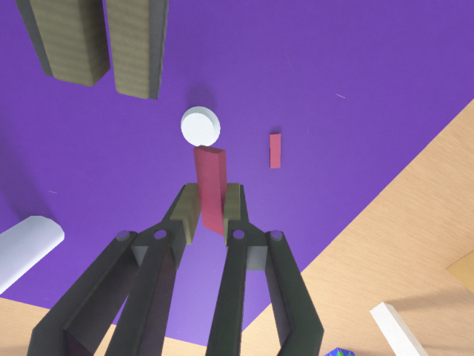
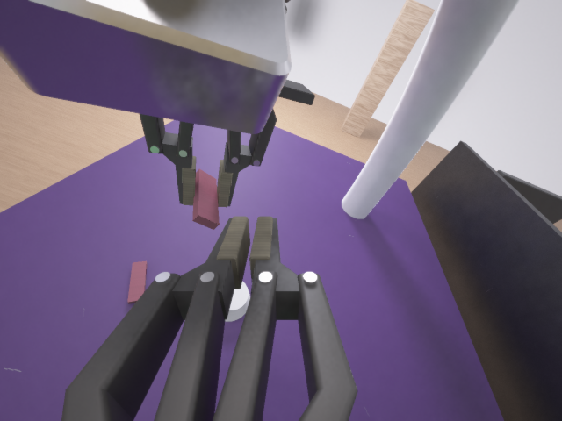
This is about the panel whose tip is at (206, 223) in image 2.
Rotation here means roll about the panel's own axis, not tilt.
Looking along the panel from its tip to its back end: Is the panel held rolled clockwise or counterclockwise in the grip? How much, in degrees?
clockwise, 32 degrees
